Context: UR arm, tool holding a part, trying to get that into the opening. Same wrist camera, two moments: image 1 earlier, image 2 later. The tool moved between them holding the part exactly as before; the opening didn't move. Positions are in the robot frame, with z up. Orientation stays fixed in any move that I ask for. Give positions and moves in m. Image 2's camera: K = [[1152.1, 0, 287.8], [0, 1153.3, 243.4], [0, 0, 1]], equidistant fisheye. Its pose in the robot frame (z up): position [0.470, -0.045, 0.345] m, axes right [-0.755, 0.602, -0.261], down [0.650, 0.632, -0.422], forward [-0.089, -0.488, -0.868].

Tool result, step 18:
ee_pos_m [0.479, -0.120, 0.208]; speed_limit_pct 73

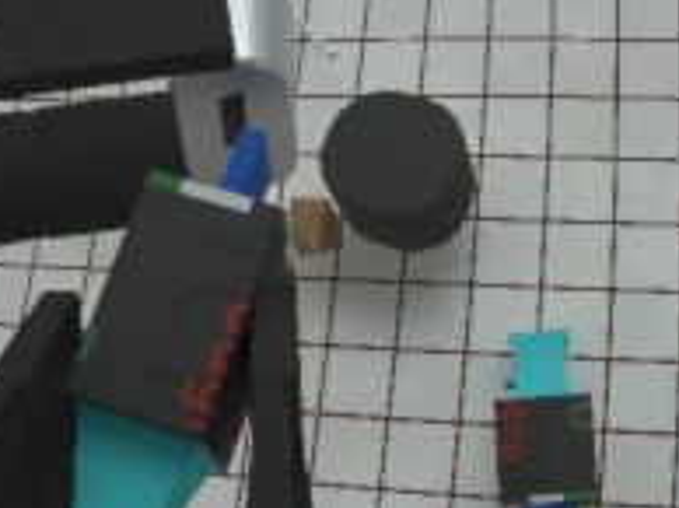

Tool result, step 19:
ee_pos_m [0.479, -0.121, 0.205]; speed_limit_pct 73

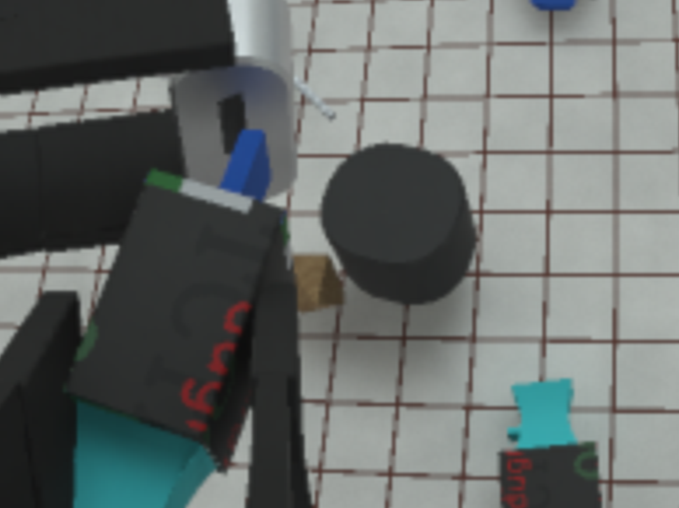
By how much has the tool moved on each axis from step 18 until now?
[0.000, -0.001, -0.003]
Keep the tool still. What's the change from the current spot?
[0.000, 0.000, 0.000]
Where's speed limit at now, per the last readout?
73%
